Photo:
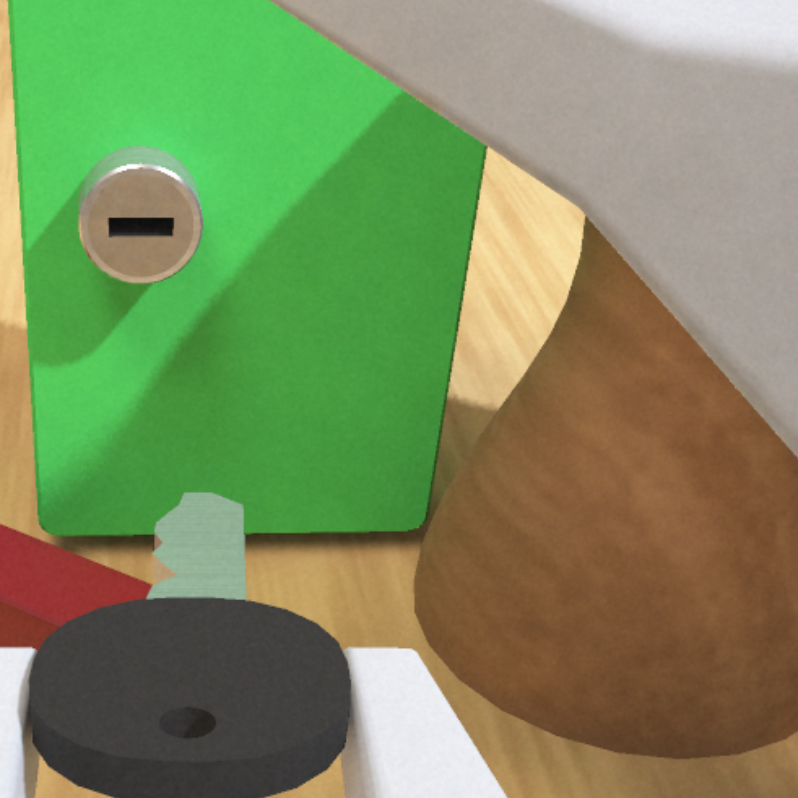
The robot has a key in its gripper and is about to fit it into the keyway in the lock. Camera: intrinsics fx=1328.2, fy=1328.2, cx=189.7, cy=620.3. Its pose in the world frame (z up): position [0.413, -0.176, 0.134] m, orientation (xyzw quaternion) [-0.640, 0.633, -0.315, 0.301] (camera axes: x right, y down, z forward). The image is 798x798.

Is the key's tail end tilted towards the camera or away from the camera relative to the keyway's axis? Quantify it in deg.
10 deg towards
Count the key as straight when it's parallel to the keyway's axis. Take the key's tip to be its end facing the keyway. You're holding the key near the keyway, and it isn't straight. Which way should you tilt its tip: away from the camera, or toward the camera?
toward
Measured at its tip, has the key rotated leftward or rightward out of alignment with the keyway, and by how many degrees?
Rightward, 4°
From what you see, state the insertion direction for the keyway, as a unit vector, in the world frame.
[1.00, 0.06, 0.00]
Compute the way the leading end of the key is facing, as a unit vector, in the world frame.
[0.98, -0.03, -0.17]
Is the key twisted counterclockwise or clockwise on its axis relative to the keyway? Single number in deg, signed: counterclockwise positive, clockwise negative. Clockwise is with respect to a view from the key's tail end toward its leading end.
1
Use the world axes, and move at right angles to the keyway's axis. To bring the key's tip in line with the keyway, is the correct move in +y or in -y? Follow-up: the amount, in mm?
4 mm +y
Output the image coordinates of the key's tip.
x=197, y=504
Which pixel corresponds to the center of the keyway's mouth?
x=141, y=227
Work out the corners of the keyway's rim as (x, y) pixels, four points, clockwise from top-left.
x=108, y=217, x=173, y=217, x=173, y=236, x=108, y=236
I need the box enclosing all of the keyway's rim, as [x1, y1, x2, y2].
[108, 217, 173, 236]
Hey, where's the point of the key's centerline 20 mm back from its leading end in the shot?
x=193, y=598
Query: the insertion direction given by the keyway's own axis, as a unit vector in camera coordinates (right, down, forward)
[-0.06, -0.62, 0.78]
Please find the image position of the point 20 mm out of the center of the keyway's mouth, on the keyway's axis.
x=145, y=287
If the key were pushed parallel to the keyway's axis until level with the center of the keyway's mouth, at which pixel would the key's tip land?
x=166, y=225
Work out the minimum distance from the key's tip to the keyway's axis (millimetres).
4
